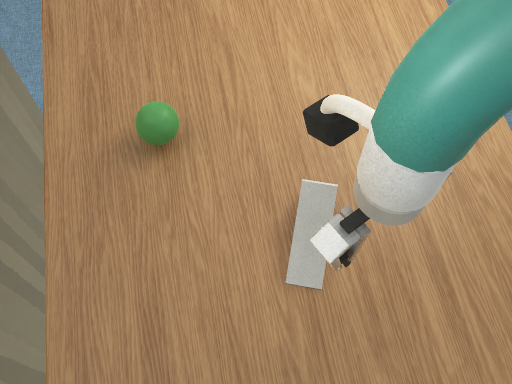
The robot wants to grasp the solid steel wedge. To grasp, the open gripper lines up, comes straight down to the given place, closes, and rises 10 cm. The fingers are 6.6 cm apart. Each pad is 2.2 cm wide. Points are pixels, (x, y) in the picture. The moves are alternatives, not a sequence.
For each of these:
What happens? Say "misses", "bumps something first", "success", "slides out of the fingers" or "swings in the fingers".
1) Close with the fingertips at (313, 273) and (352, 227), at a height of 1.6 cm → slides out of the fingers
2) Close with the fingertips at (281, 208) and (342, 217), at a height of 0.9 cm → success
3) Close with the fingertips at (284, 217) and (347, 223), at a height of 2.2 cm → success
